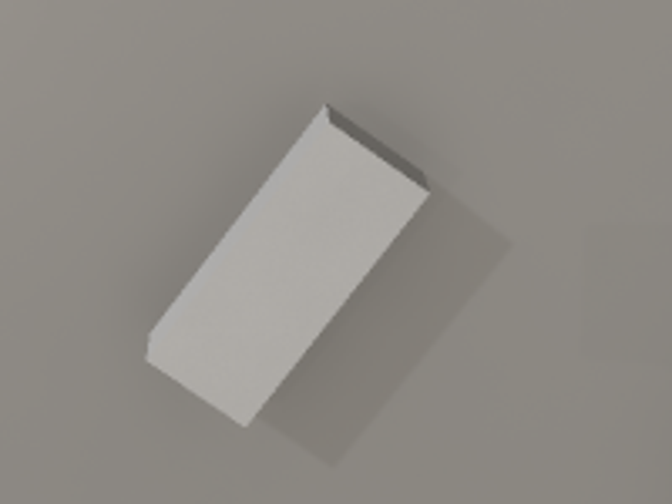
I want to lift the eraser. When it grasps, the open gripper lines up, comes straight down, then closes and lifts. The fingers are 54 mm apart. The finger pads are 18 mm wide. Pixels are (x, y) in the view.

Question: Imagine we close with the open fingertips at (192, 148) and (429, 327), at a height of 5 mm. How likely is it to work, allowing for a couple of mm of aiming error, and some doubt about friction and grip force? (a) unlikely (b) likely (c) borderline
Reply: b
